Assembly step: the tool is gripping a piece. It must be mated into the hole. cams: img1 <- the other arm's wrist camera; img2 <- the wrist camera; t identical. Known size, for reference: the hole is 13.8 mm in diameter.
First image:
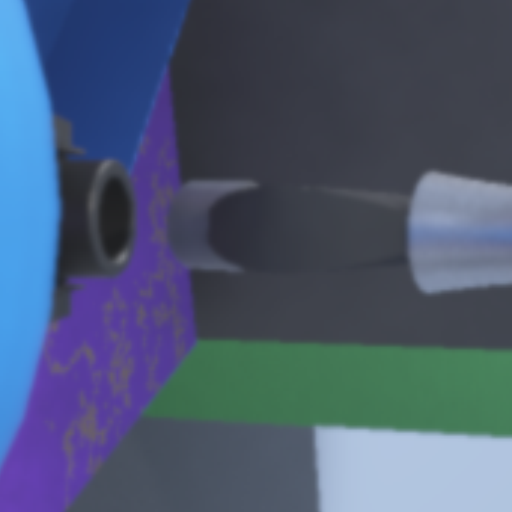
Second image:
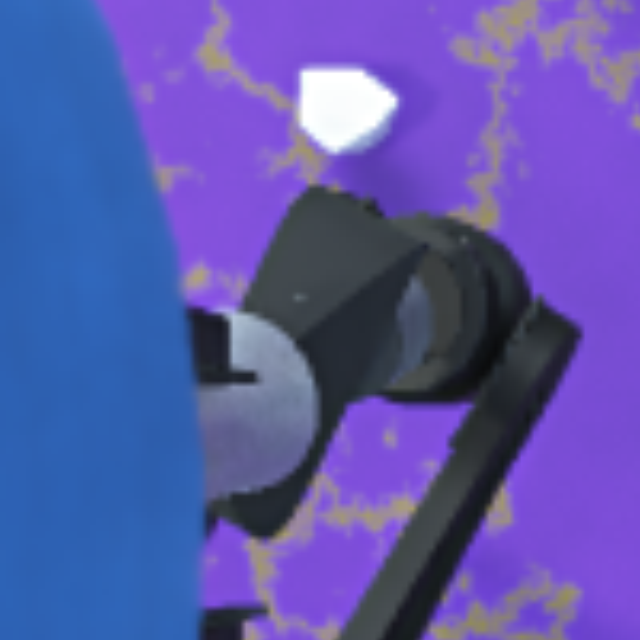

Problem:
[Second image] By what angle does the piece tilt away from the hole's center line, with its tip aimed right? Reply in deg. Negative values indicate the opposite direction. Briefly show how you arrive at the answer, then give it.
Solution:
Tip at x=373, y=318
30 mm back along its center line: x=268, y=379
If it were straight, that would be at x=296, y=306
The difference has a component of 31.0 px left
At about 10.52 px/mm, that's 31.0 / 10.52 = 2.9 mm
Its back end leans asin(2.9 / 30) = 6° that way, so its tip points right
=> 6

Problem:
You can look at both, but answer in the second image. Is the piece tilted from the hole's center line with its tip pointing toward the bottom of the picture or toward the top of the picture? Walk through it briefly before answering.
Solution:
Tip at x=373, y=318
30 mm back along its center line: x=268, y=379
If it were straight, that would be at x=296, y=306
The difference has a component of 73.0 px toward the bottom of the picture
At about 10.93 px/mm, that's 73.0 / 10.93 = 6.7 mm
Its back end leans asin(6.7 / 30) = 13° that way, so its tip points toward the top of the picture
=> up

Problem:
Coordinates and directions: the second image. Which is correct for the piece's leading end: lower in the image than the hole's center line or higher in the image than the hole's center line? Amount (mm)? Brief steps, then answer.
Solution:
Tip at x=373, y=318, hole at x=400, y=306
Gap along the axis ≈ 12.9 mm
Pushed straight in, it lands at x=401, y=322
Its miss has a component of 16.1 px toward the bottom of the picture
Scale that way ≈ 9.14 px/mm
Offset = 16.1 / 9.14 = 1.8 mm
=> 1.8 mm lower
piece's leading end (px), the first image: x=189, y=224
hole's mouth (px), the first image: x=116, y=218
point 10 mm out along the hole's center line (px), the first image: x=175, y=218
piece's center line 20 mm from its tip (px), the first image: x=304, y=228
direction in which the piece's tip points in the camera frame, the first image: [-0.85, -0.03, 0.52]
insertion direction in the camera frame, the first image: [-0.95, 0.00, 0.30]
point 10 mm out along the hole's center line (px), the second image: x=378, y=302
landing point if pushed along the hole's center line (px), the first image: x=112, y=224

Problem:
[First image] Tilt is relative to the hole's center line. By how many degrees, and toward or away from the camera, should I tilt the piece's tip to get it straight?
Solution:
14 degrees, toward the camera.
